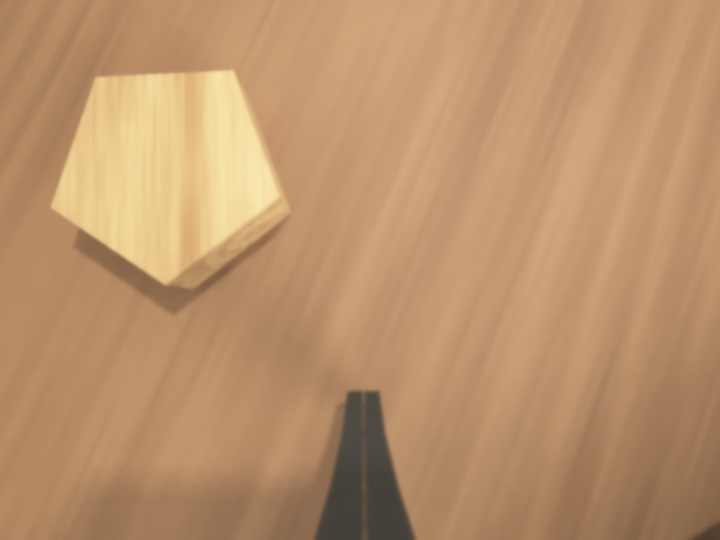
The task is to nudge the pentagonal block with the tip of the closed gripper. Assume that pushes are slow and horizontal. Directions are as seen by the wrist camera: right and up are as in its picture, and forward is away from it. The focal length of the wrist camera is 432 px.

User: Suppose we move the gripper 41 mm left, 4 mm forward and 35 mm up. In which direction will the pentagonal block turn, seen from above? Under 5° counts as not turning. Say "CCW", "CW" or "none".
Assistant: CW

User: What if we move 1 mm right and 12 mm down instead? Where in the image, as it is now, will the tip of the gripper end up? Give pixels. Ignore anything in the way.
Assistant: (368, 464)
